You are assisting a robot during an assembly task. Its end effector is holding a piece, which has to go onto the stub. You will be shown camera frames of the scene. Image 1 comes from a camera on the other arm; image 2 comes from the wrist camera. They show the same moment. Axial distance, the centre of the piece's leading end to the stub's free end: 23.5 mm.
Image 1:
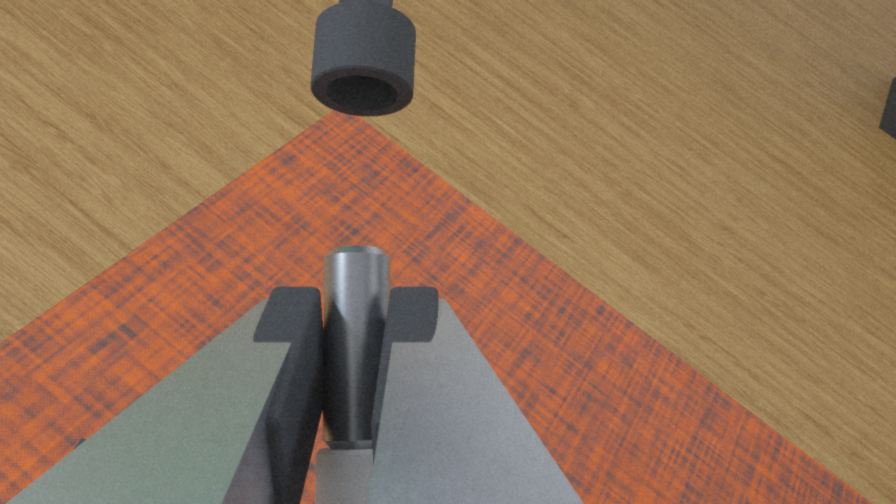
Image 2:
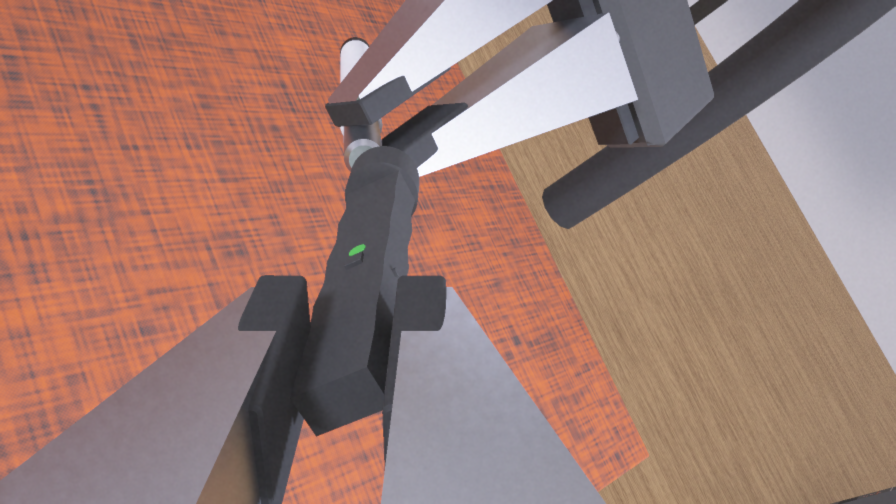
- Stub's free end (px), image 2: (364, 159)
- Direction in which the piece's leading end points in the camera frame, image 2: [0.00, -0.44, 0.90]
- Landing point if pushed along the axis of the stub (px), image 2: (380, 146)
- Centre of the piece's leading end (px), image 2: (385, 178)
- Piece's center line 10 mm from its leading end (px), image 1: (365, 37)
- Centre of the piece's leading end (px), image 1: (362, 93)
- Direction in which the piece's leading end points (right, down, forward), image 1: [-0.03, 0.96, -0.30]
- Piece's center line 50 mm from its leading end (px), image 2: (364, 282)
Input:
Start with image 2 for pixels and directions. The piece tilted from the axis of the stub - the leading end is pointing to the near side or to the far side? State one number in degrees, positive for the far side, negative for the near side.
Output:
1
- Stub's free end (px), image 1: (357, 250)
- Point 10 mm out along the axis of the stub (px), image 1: (357, 188)
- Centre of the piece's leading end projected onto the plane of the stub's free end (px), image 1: (362, 243)
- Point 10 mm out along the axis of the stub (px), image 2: (365, 173)
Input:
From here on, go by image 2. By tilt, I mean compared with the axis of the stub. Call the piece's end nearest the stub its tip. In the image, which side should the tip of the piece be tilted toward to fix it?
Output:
Left
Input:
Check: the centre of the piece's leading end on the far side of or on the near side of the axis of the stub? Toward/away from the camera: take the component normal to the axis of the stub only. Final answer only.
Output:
Near side
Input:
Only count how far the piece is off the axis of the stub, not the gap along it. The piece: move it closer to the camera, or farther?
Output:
Farther
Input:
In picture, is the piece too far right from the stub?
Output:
Yes
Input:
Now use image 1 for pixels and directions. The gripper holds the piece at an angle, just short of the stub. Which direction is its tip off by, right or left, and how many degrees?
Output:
Left, 3 degrees
